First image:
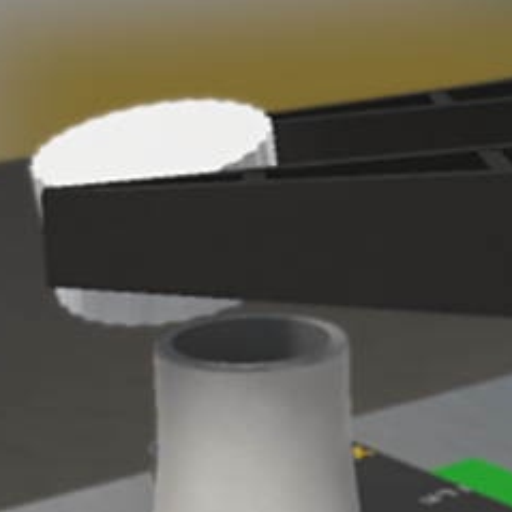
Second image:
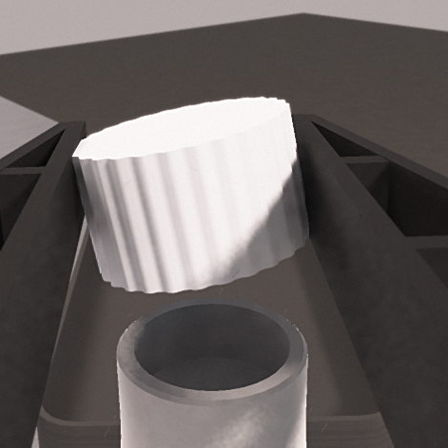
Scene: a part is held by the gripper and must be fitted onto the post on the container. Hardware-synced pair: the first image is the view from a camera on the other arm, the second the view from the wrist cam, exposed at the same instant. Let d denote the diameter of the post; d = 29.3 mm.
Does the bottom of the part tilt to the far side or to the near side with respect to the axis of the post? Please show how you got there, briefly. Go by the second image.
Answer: If it were straight, the part would be seen about 65° from end-on
It's seen about 70° from end-on
Its rear end leans 70 - 65 = 5° to the far side, so its bottom points to the near side
Answer: Near side
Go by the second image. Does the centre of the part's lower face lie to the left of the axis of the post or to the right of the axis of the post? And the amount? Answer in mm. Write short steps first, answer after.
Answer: Bottom at (204, 245), post at (211, 343)
Gap along the axis ≈ 11.2 mm
Pushed straight on, it lands at (205, 305)
Its miss has a component of 5.3 px left
Scale that way ≈ 6.21 px/mm
Offset = 5.3 / 6.21 = 0.9 mm
Answer: Left, 0.9 mm
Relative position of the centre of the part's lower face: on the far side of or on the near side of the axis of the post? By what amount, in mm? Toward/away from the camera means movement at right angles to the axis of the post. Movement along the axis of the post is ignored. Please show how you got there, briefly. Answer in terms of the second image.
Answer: The second image: bottom at (204, 245), post at (211, 343)
The first image: bottom at (170, 271), post at (250, 339)
Let g be the gap along the axis, d the offset away from the second image's camera, and s the offset to the right in the second image
s ≈ -0.9 mm
In the second image it looks 15.6 mm out along the axis: 0.84 g + 0.54 d = 15.6
In the first image it looks -11.5 mm across the axis (right is positive): -1.0 d + 0.05 s = -11.5
Solving: g = 11.2 mm, d = 11.5 mm
Answer: Far side, 11.5 mm
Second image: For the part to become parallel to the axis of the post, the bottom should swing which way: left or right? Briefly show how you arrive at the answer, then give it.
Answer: Bottom at (204, 245)
20 mm back along its center line: (178, 127)
If it were straight, that would be at (202, 128)
The difference has a component of 24.1 px left
At about 6.43 px/mm, that's 24.1 / 6.43 = 3.7 mm
Its rear end leans asin(3.7 / 20) = 11° that way, so its bottom points right
Answer: Left
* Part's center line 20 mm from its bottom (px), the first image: (149, 145)
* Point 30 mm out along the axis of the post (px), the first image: (244, 140)
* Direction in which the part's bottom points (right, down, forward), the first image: [0.20, 0.86, 0.47]
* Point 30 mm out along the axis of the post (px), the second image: (208, 158)
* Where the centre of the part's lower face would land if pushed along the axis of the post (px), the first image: (174, 342)
